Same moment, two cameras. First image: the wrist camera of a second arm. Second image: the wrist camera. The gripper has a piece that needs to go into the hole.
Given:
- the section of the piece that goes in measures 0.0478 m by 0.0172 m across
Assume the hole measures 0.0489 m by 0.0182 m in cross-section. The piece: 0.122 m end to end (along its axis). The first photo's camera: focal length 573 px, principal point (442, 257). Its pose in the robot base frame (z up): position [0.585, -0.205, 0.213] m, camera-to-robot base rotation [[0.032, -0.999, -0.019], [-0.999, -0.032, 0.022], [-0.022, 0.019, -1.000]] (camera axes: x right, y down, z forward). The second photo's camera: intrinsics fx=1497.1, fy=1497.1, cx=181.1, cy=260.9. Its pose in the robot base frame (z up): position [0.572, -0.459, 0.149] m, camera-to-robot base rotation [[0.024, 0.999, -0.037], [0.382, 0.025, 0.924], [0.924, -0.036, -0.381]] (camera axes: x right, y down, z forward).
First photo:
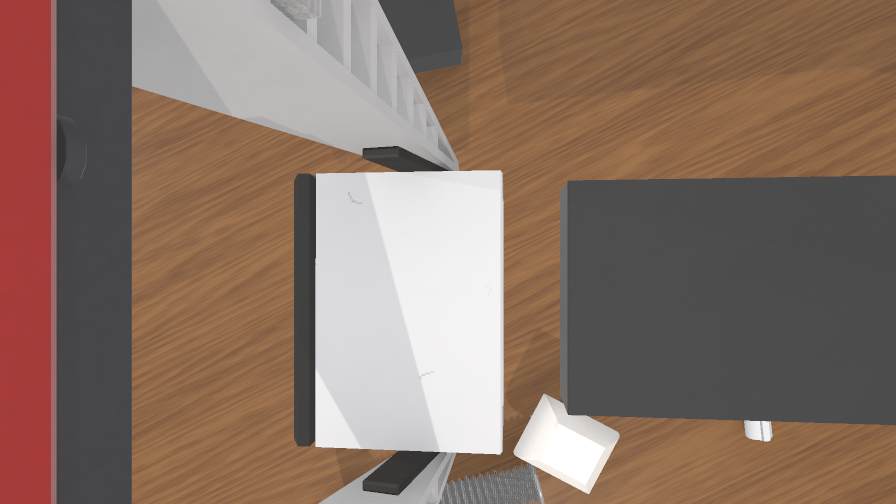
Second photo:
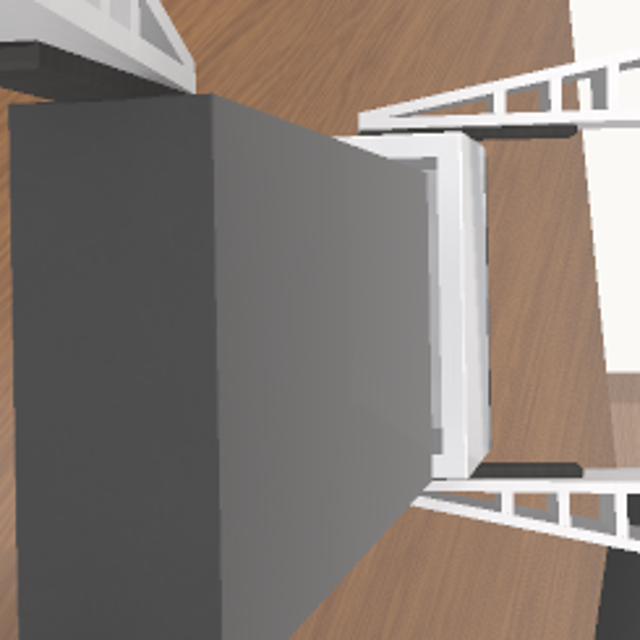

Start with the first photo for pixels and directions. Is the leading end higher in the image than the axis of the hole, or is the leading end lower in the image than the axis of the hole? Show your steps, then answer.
Leading end at (563, 295), hole at (503, 306)
Gap along the axis ≈ 13.2 mm
Pushed straight in, it lands at (502, 294)
Its miss has a component of 12.1 px up in the image
Scale that way ≈ 4.52 px/mm
Offset = 12.1 / 4.52 = 2.7 mm
So: Higher
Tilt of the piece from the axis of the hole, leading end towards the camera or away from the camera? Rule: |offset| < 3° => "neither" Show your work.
Leading end at (563, 295)
50 mm back along its center line: (807, 296)
If it were straight, that would be at (807, 296)
The difference has a component of 0.1 px away from the camera
At about 2.47 px/mm, that's 0.1 / 2.47 = 0.0 mm
Its back end leans asin(0.0 / 50) = 0° that way
So: neither
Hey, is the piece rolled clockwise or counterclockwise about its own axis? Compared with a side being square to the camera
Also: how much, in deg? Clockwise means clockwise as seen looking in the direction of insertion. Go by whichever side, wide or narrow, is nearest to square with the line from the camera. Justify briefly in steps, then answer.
Across its leading end, its midline runs from (563, 185) to (563, 404)
Square to the camera, that would run from (562, 186) to (564, 406)
So it's rolled about 4° counterclockwise
So: 4° counterclockwise
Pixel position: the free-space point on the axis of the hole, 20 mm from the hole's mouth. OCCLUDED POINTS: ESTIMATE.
(595, 307)
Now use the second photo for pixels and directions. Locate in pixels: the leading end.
(375, 326)
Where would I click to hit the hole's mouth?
(384, 306)
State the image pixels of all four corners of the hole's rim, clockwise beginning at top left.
(327, 160), (437, 156), (442, 454), (333, 452)
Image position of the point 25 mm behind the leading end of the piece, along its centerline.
(345, 335)
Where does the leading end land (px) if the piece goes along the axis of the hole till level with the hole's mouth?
(388, 322)
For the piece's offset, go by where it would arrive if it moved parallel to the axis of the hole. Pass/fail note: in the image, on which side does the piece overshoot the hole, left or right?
Right
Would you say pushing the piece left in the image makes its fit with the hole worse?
No
